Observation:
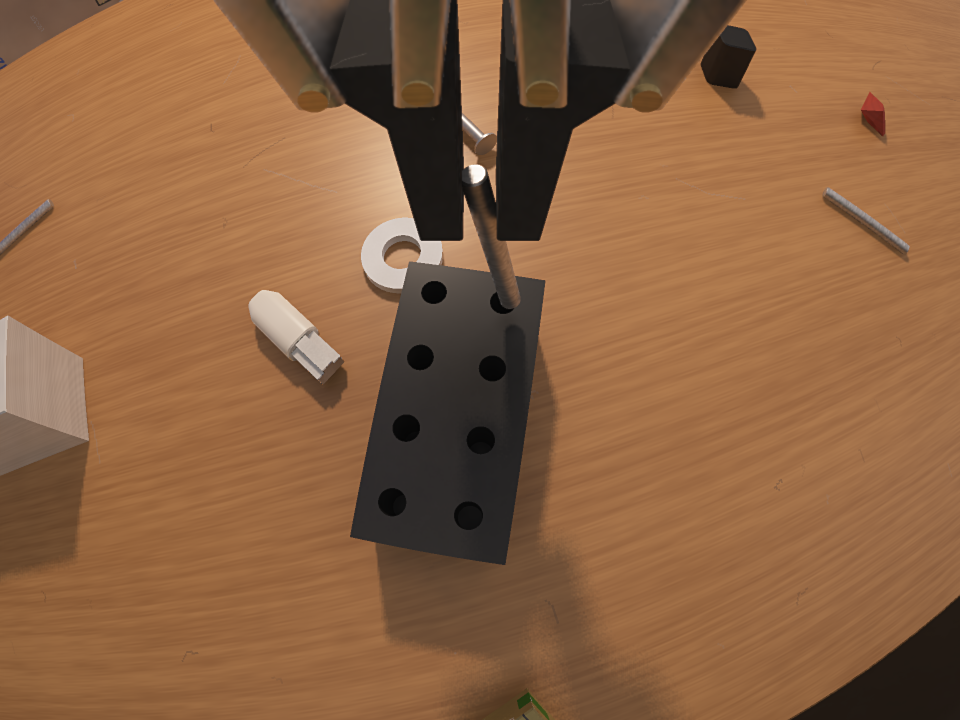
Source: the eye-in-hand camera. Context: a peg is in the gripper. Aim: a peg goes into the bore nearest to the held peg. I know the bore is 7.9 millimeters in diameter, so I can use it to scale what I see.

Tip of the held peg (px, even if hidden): (510, 300)
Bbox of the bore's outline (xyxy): [489, 290, 516, 314]
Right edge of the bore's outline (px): (515, 303)
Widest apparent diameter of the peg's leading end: 17 px
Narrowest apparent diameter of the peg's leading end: 15 px
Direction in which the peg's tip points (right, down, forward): [0.18, 0.36, 0.92]
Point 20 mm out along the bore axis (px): (505, 271)

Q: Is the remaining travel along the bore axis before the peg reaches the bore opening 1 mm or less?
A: No
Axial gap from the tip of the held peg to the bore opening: 7.7 mm
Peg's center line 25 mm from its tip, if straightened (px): (515, 257)
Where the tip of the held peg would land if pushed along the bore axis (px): (509, 311)

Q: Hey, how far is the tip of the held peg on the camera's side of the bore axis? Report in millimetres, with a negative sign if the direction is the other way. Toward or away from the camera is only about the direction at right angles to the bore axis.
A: +2.7

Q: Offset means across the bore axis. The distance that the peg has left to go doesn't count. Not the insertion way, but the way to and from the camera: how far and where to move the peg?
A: 2.7 mm farther from the camera

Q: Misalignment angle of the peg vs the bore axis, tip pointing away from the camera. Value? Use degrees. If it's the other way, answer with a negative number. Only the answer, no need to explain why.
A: -1.4

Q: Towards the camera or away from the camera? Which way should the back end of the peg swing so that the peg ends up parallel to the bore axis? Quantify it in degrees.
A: 1.4° towards

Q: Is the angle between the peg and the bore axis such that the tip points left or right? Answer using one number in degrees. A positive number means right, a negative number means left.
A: +10.8
